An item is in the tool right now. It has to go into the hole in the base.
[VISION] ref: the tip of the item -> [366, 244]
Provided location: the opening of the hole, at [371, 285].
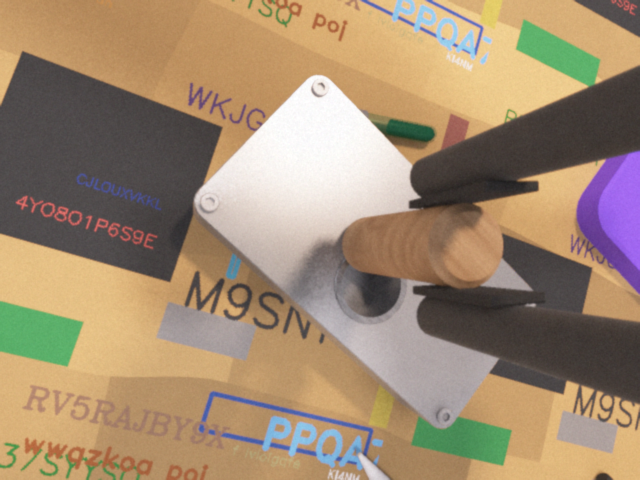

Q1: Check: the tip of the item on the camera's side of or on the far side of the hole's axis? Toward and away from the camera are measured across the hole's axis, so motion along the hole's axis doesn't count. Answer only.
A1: Camera's side
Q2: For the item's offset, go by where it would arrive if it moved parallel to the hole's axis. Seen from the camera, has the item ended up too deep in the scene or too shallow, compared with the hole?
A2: Too shallow
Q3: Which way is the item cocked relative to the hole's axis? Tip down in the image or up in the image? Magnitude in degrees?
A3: Up, 1.8°
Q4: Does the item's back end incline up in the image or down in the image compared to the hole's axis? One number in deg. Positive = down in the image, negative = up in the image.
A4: +1.8
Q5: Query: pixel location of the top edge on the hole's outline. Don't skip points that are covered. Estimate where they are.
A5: [373, 253]
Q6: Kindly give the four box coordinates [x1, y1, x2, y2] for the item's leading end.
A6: [345, 222, 386, 266]
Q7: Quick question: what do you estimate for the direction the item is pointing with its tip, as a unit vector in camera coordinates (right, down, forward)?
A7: [-0.27, 0.00, 0.96]
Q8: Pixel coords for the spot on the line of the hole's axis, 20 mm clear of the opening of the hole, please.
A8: [395, 289]
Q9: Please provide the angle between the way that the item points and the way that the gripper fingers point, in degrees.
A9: 1.8°
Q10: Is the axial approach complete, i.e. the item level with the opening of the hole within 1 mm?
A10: Yes
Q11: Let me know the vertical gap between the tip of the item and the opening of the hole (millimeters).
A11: 0.4 mm
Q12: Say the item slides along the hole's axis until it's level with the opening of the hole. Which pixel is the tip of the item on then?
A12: [366, 244]
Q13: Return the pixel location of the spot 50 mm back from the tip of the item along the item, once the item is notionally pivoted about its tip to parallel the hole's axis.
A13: [438, 239]
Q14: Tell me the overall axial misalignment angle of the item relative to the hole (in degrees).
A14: 1.8°
